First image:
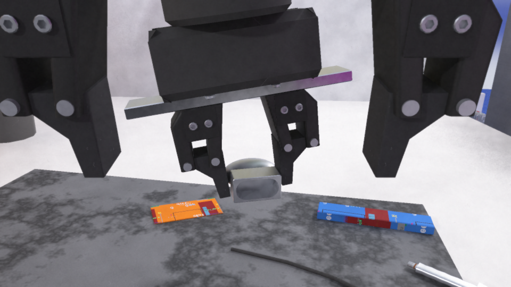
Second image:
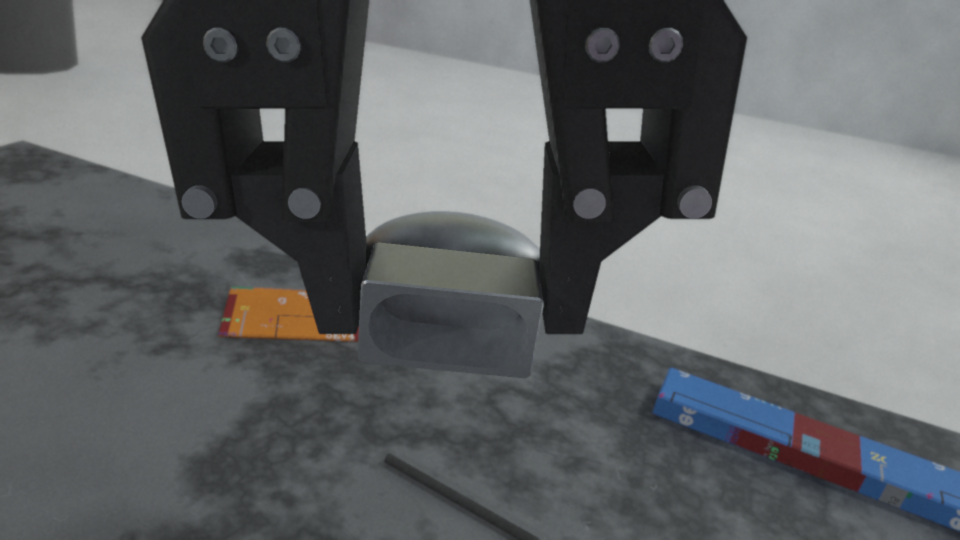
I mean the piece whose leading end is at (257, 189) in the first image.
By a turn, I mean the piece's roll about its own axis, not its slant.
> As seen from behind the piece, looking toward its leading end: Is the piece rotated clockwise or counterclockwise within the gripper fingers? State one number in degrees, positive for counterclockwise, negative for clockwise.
7
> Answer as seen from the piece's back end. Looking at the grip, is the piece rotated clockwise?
no
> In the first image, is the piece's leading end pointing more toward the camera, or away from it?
toward
